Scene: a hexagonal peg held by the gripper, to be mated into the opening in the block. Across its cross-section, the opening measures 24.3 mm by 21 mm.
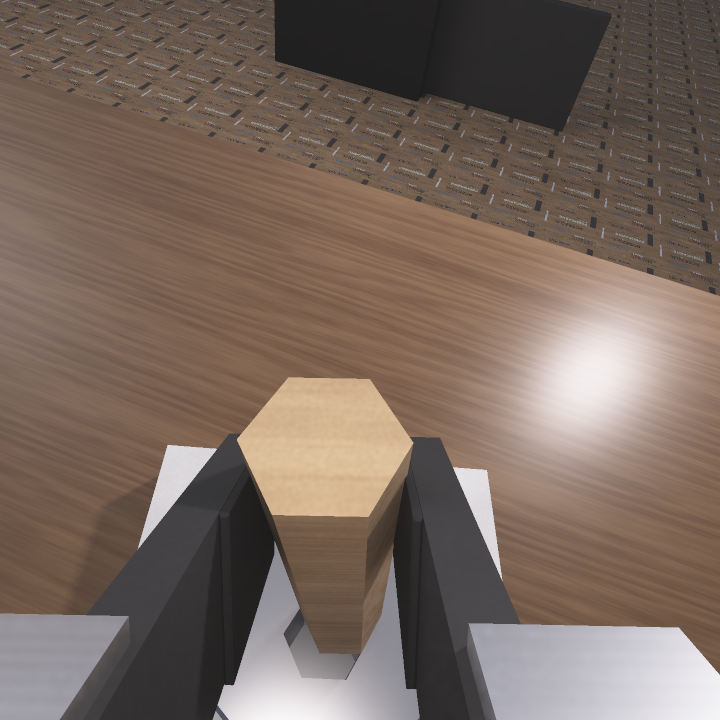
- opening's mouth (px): (326, 635)
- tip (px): (341, 614)
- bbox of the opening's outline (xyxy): [285, 595, 366, 679]
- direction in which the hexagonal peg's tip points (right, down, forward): [-0.01, 0.60, 0.80]
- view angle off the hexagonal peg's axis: 11 degrees
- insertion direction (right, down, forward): [-0.12, 0.62, 0.77]

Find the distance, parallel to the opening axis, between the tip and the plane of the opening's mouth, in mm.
Hard to tell from nearly end-on: probably 1 to 19 mm. A look from the side would help.
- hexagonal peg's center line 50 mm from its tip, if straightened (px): (363, 554)
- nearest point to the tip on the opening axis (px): (327, 632)
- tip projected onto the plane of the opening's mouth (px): (340, 618)

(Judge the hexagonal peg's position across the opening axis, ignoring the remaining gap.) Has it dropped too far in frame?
No

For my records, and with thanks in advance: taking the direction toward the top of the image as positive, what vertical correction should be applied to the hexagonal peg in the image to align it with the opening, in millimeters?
-4.6 mm

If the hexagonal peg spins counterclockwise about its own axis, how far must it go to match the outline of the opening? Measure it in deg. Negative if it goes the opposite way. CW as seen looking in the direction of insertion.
-1

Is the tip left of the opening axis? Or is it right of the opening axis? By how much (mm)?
right, 3.8 mm

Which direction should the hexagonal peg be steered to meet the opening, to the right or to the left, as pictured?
It should be steered to the left.

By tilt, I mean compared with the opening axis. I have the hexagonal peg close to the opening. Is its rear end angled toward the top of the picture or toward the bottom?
Bottom

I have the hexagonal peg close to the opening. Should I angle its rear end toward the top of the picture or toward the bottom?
Top

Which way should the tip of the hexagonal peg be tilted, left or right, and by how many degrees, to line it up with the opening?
Left, 6 degrees

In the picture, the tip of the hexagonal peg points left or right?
right
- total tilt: 7 degrees
